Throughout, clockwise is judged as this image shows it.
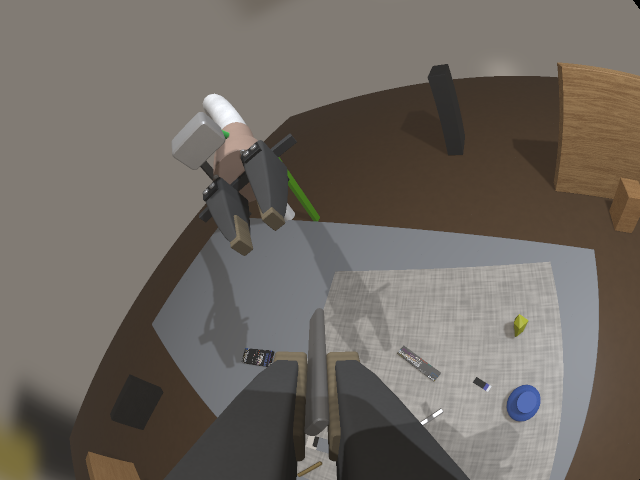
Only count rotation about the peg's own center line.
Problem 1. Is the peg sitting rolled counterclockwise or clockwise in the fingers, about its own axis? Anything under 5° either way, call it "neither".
clockwise
